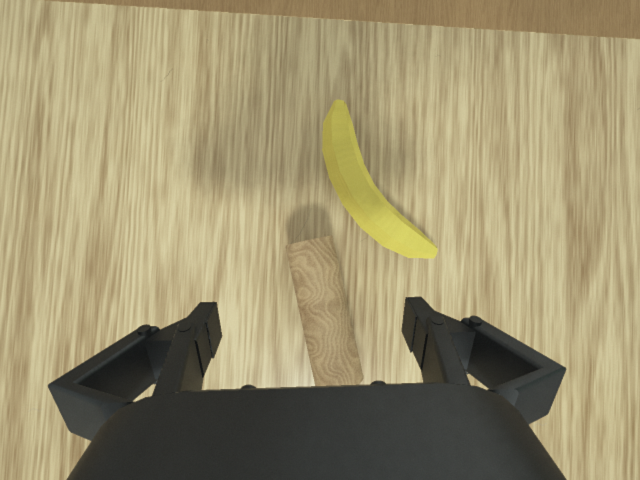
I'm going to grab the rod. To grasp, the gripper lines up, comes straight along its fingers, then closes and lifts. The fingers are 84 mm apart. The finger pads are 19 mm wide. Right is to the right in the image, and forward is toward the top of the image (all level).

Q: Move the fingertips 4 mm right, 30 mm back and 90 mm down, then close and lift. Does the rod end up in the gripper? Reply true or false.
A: true

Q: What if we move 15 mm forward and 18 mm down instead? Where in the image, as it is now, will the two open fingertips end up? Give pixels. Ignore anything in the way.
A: (230, 282) and (392, 279)

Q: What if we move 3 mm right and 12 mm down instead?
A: (233, 313) and (401, 309)

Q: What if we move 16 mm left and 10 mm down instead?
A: (193, 314) and (365, 310)

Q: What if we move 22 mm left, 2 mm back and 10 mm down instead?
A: (179, 318) and (352, 313)

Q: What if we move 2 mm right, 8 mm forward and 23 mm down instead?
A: (236, 294) and (393, 290)

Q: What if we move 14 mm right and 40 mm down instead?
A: (263, 303) and (405, 300)

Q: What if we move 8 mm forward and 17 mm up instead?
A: (207, 309) and (415, 303)

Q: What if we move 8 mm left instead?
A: (203, 318) and (387, 313)
